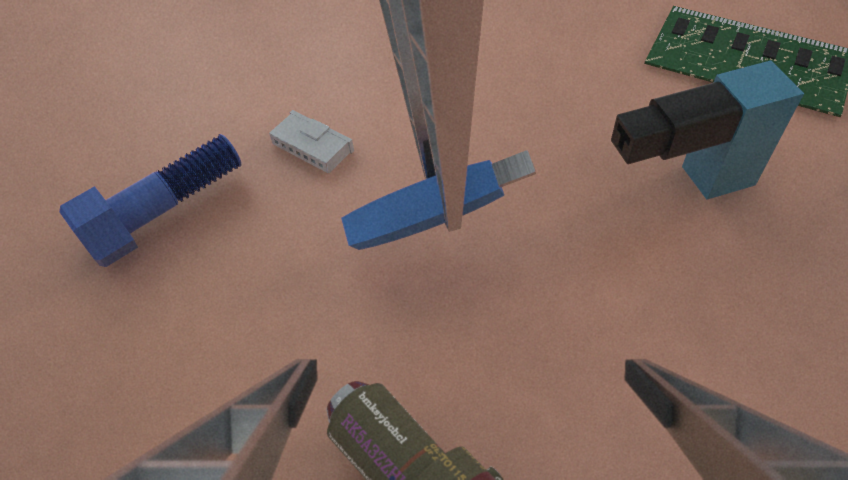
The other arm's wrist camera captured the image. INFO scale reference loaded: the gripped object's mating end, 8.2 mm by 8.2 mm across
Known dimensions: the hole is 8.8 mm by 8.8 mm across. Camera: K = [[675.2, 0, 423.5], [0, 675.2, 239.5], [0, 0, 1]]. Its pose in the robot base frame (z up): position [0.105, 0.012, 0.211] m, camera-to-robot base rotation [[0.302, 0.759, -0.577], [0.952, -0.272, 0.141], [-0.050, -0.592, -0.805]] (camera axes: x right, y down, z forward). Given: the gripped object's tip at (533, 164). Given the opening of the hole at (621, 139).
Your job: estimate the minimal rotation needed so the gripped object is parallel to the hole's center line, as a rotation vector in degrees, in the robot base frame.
[-20, 0, 9]
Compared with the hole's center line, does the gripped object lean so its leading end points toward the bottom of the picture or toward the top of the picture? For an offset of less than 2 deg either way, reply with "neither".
Up
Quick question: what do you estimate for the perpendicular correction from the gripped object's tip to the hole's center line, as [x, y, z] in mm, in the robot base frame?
[0.2, 0.0, 0.1]
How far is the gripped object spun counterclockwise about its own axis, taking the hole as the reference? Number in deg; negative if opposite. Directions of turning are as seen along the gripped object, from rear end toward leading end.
-20
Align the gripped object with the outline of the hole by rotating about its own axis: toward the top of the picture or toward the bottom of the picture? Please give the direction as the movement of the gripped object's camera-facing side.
Up
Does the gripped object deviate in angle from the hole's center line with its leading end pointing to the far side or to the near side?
Near side
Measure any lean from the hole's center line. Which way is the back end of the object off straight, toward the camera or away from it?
Away from the camera, by 21°.
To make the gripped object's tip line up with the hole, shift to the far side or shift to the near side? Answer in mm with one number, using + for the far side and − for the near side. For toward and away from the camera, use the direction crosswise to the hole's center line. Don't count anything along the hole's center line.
-0.2
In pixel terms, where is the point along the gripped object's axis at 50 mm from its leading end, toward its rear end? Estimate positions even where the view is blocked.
(400, 214)
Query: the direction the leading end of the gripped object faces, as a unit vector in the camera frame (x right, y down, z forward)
[0.91, -0.34, -0.22]
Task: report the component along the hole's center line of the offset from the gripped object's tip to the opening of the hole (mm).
33.3 mm
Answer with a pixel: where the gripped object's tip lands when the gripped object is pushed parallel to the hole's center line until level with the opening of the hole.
(621, 139)
